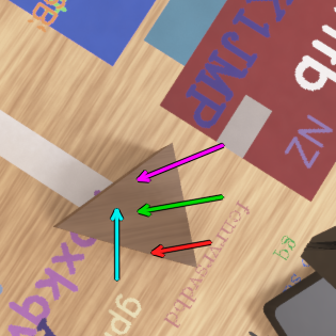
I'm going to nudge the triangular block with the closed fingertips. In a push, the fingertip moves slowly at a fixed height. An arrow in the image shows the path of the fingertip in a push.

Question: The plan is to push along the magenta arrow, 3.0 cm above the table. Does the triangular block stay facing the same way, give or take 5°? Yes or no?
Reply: No
